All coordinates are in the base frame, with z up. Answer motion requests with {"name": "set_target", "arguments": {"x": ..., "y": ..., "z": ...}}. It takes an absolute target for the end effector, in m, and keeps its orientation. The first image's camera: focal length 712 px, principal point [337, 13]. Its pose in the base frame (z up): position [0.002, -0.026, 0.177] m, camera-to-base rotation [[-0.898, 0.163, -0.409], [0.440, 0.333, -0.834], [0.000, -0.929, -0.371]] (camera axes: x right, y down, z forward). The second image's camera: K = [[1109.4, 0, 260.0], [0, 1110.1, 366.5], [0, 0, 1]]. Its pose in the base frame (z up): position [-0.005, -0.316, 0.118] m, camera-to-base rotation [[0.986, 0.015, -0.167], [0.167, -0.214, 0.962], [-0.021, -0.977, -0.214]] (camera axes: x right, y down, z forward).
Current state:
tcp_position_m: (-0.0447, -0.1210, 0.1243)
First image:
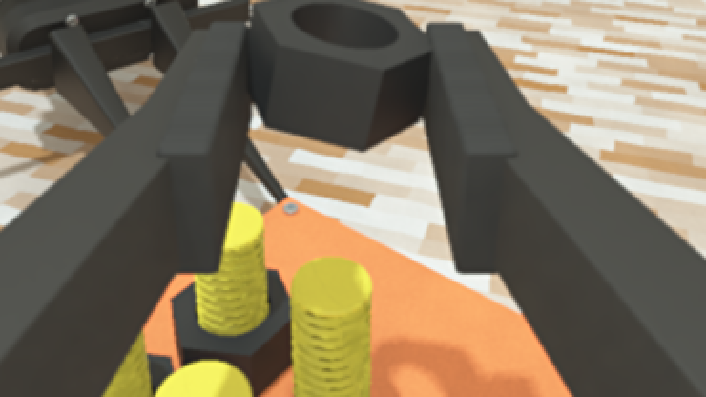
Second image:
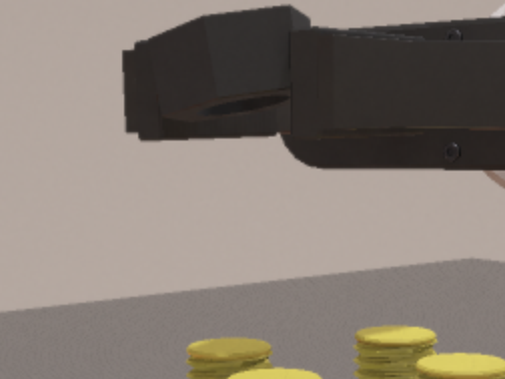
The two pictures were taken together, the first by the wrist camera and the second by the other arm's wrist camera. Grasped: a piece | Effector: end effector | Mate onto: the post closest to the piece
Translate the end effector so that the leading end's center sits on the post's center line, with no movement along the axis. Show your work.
Now at (-0.0447, -0.1210, 0.1243)
Move by (-0.0028, -0.0052, 0.0000)
x: -0.0447 - 0.0028 = -0.0475
y: -0.1210 - 0.0052 = -0.1262
z: 0.1243 + 0.0000 = 0.1243
Final answer: {"name": "set_target", "arguments": {"x": -0.0475, "y": -0.1262, "z": 0.1243}}
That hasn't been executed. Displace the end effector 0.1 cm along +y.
{"name": "set_target", "arguments": {"x": -0.0447, "y": -0.1200, "z": 0.1243}}
